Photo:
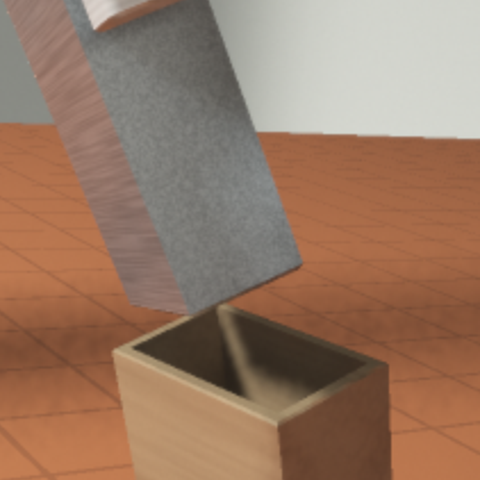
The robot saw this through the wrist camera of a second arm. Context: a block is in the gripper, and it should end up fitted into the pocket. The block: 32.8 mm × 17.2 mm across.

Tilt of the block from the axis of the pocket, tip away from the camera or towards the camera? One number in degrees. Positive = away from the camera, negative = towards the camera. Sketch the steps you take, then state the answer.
If it were straight, the block would be seen about 67° from end-on
It's seen about 82° from end-on
Its back end leans 82 - 67 = 15° away from the camera, so its tip points towards the camera
So: -15
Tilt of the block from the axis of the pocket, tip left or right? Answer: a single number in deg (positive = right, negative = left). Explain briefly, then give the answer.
Tip at [211, 289]
30 mm back along its center line: [130, 83]
If it were straight, that would be at [184, 75]
The difference has a component of 56.4 px left
At about 7.48 px/mm, that's 56.4 / 7.48 = 7.5 mm
Its back end leans asin(7.5 / 30) = 14° that way, so its tip points right
So: 14
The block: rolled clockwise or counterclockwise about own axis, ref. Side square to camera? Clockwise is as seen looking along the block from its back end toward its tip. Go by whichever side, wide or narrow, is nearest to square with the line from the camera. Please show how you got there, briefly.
Across its tip, its midline runs from [162, 311] to [259, 267]
Square to the camera, that would run from [160, 310] to [262, 268]
So it's rolled about 16° counterclockwise
So: counterclockwise
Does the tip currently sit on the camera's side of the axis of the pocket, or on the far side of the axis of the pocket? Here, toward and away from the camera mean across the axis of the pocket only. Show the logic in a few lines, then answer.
Tip at [211, 289], pocket at [244, 355]
Gap along the axis ≈ 12.6 mm
Pushed straight in, it lands at [220, 367]
Its miss has a component of 8.9 px towards the camera
Scale that way ≈ 2.98 px/mm
Offset = 8.9 / 2.98 = 3.0 mm
So: camera's side
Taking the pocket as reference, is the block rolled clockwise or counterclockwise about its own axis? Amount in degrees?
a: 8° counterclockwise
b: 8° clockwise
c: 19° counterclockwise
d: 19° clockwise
d
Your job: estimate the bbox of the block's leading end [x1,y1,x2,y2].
[136, 266, 299, 317]
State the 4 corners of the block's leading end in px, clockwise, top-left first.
[136, 306], [225, 266], [299, 269], [194, 317]
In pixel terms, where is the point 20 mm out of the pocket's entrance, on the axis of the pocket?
[230, 230]
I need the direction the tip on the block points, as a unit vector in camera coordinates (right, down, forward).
[0.37, 0.87, 0.33]
